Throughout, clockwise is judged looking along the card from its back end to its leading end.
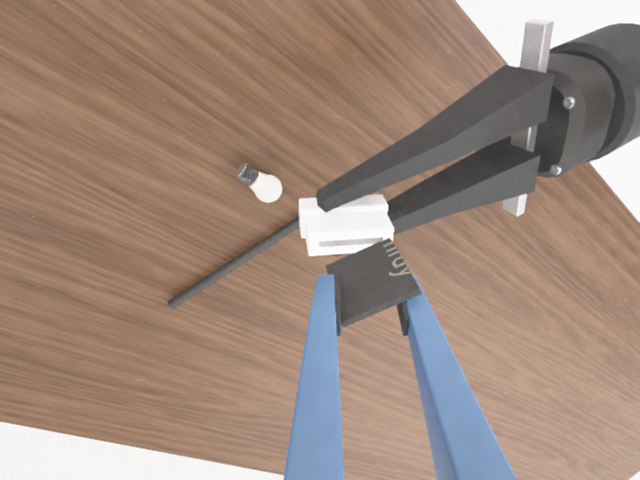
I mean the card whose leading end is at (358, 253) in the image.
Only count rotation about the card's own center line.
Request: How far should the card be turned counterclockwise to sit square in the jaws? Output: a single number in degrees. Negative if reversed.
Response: -24
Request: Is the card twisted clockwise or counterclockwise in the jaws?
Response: counterclockwise
